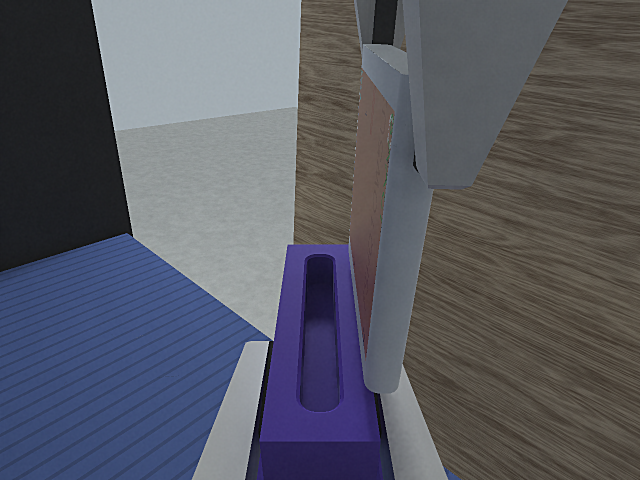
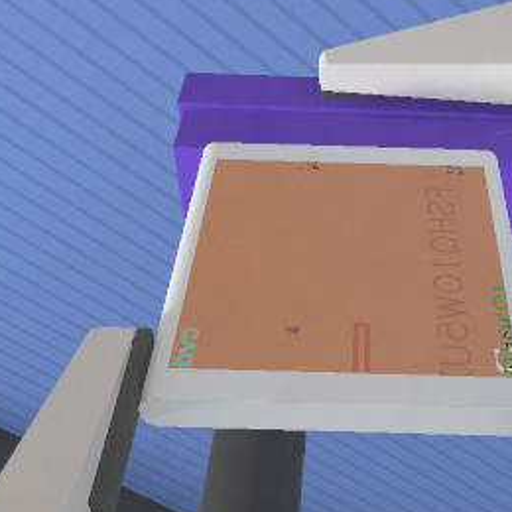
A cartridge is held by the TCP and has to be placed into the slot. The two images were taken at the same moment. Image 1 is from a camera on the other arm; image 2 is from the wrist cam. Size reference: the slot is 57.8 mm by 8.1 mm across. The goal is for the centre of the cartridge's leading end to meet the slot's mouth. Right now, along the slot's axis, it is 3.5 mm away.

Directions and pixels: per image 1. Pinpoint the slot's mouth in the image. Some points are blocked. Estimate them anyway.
(319, 313)
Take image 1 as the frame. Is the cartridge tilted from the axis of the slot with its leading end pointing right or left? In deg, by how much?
1.7° left
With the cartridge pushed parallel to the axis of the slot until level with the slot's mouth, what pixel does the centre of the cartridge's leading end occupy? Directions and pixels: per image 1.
(367, 312)
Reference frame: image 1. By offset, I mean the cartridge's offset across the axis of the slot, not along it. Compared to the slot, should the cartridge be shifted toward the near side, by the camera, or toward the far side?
Toward the near side, 1.2 mm.
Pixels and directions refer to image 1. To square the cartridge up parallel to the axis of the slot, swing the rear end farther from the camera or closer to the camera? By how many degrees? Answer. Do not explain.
0.6° farther
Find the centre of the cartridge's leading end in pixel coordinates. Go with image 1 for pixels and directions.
(367, 301)
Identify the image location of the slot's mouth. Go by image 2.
(351, 192)
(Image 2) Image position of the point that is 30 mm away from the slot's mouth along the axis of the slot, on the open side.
(346, 308)
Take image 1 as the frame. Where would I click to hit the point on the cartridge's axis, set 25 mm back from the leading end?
(377, 210)
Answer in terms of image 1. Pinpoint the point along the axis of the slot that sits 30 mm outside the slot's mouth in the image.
(319, 204)
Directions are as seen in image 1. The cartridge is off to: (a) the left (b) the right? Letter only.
b
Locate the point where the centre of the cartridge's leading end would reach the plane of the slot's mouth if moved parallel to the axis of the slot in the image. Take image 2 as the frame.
(351, 148)
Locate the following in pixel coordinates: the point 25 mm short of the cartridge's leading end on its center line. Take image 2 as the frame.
(347, 253)
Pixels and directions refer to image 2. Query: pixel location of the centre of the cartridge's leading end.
(350, 159)
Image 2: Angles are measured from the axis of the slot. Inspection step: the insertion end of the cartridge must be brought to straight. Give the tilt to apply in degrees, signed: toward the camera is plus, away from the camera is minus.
1.7°
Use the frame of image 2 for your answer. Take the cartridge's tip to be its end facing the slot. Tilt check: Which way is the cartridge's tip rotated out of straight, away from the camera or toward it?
The tip is rotated 1.7° away from the camera.
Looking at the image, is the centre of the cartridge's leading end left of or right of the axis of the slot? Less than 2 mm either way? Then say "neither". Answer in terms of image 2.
neither
